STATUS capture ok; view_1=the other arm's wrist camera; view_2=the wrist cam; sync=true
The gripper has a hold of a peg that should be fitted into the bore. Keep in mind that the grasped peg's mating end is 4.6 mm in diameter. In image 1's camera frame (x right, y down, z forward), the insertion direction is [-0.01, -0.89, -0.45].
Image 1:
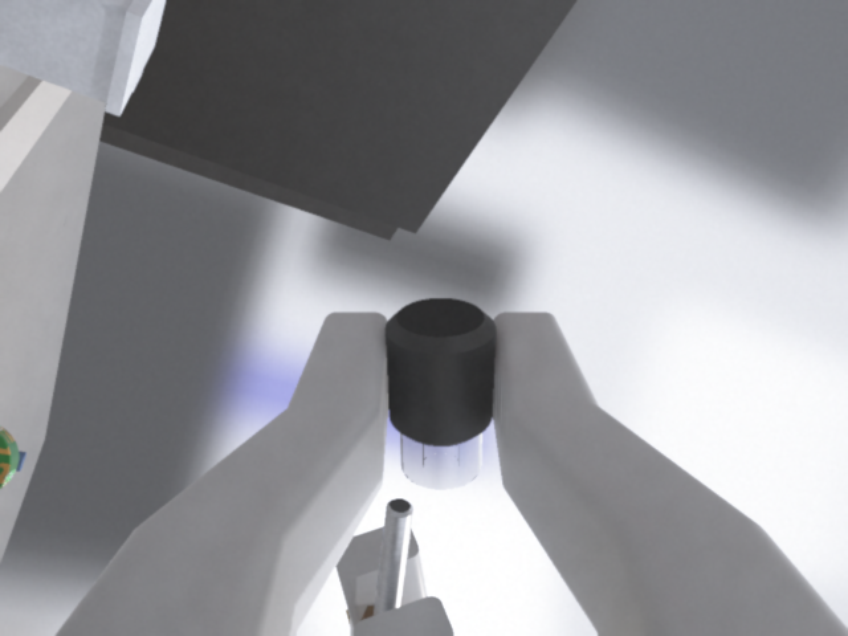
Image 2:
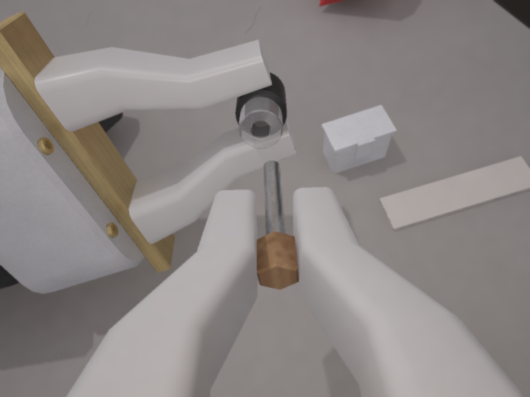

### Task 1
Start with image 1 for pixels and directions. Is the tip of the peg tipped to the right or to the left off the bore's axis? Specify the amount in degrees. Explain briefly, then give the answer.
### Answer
Tip at (400, 505)
20 mm back along its center line: (388, 594)
If it were straight, that would be at (403, 593)
The difference has a component of 14.8 px to the left
At about 5.73 px/mm, that's 14.8 / 5.73 = 2.6 mm
Its rear end leans asin(2.6 / 20) = 7° that way, so its tip points to the right
So: Right, 7 degrees
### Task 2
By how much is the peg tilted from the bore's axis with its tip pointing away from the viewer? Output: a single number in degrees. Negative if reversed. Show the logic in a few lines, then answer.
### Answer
Tip at (400, 505)
20 mm back along its center line: (388, 594)
If it were straight, that would be at (403, 593)
The difference has a component of 0.9 px toward the viewer
At about 4.64 px/mm, that's 0.9 / 4.64 = 0.2 mm
Its rear end leans asin(0.2 / 20) = 1° that way, so its tip points away from the viewer
So: 1
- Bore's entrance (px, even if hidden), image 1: (441, 465)
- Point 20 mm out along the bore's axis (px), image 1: (441, 560)
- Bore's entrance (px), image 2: (260, 130)
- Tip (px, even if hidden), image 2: (271, 165)
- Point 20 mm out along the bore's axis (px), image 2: (260, 171)
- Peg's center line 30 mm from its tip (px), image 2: (276, 253)
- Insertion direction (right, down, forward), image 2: [0.00, -0.62, 0.79]
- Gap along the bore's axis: 8.7 mm
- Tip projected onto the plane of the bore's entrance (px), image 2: (271, 148)
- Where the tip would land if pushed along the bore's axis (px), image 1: (398, 462)
